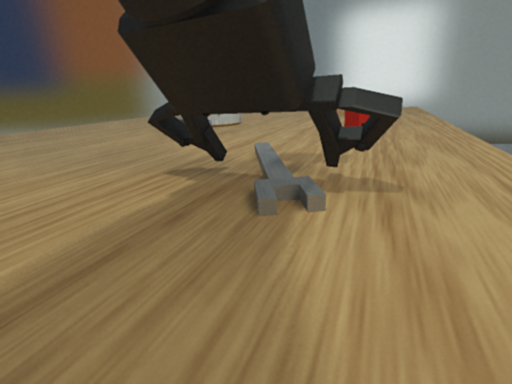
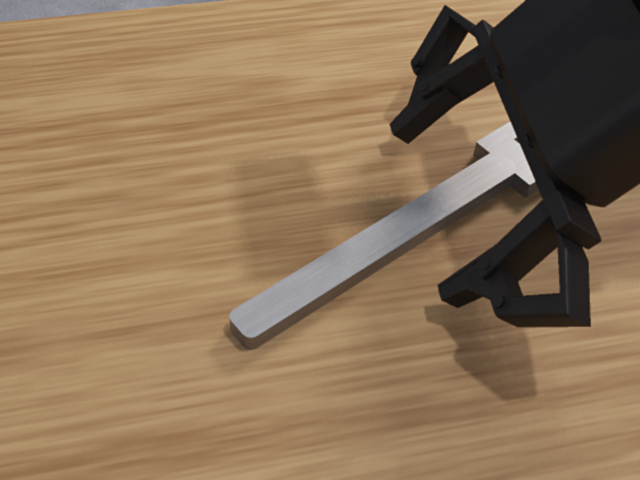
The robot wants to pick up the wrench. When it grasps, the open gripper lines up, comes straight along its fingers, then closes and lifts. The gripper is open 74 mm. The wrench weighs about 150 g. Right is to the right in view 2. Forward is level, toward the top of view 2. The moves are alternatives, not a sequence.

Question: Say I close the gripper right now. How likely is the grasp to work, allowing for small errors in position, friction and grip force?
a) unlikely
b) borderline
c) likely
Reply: a

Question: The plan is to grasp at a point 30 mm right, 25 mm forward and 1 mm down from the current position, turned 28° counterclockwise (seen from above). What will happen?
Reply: It's held firmly, and lifts cleanly.

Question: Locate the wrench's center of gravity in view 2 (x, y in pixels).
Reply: (424, 216)

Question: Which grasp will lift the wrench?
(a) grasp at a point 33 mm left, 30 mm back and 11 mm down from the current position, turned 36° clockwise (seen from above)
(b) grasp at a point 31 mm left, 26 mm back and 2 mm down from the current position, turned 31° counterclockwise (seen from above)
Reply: (b)

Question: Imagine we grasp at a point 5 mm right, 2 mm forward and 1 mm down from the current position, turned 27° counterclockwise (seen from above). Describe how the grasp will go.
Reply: It's held firmly, and lifts cleanly.

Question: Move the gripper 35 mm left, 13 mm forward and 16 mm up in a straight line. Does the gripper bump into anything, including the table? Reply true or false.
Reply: false

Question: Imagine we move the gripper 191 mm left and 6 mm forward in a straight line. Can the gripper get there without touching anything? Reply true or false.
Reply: false
